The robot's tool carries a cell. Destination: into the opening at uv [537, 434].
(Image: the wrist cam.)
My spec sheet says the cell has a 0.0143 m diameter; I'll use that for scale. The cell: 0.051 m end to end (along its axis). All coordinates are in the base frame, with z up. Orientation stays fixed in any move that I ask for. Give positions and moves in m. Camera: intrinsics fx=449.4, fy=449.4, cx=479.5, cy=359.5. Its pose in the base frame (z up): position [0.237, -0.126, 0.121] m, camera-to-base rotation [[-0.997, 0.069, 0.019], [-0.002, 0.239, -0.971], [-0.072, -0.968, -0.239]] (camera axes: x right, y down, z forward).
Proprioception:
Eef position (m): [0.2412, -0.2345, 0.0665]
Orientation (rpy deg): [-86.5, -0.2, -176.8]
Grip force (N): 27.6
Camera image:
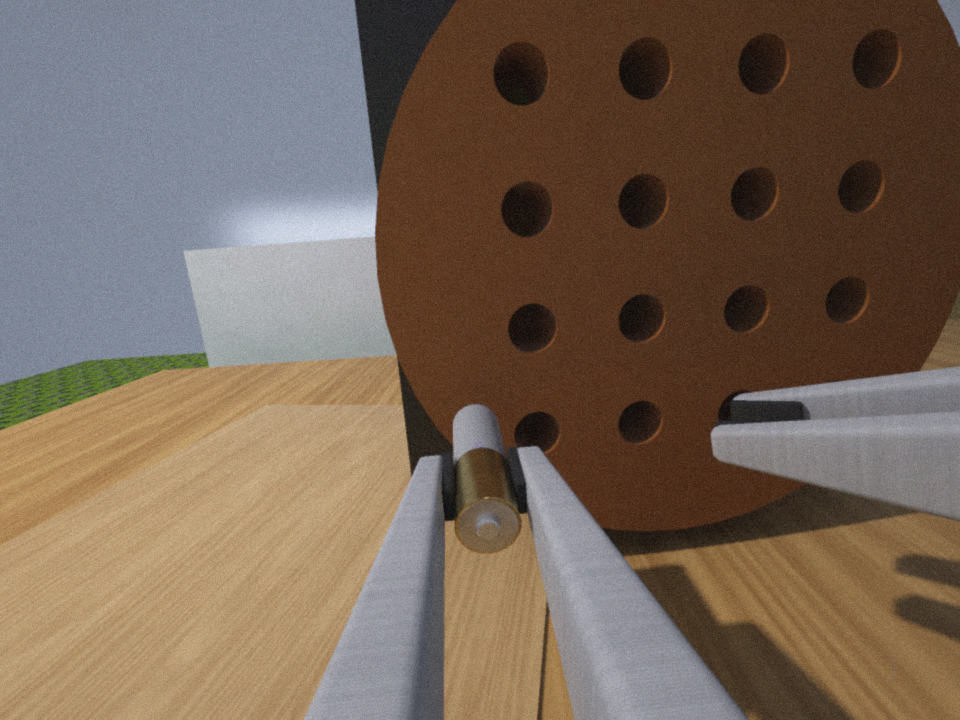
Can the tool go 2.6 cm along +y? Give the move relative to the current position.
[0.0000, 0.0260, 0.0000]
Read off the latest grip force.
27.6 N
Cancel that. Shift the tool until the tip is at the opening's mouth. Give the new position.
[0.2200, -0.2503, 0.0550]
